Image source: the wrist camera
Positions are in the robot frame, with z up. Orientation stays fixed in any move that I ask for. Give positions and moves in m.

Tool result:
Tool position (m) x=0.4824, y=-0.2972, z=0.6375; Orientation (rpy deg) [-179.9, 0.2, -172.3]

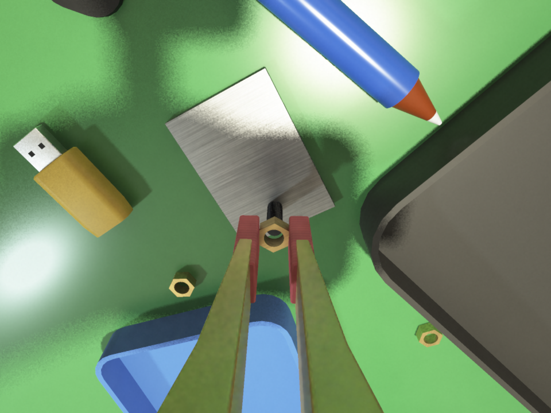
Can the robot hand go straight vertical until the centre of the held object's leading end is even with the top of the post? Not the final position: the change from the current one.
x=0.0000, y=0.0000, z=-0.0040
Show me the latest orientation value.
[-179.9, 0.2, -172.3]
